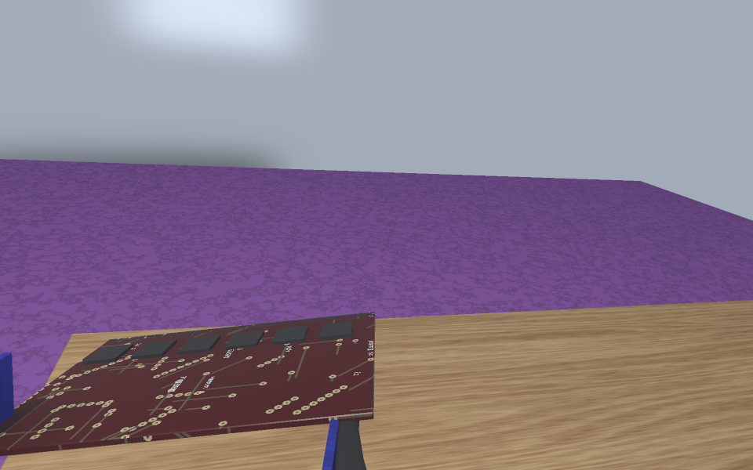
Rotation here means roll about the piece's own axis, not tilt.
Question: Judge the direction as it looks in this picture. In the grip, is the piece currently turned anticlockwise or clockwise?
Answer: Anticlockwise

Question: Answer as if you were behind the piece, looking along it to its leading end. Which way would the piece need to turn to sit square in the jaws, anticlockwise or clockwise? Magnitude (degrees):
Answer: Clockwise, 12 degrees

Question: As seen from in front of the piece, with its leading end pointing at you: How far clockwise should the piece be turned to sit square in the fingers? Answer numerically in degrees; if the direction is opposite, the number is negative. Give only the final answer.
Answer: -12
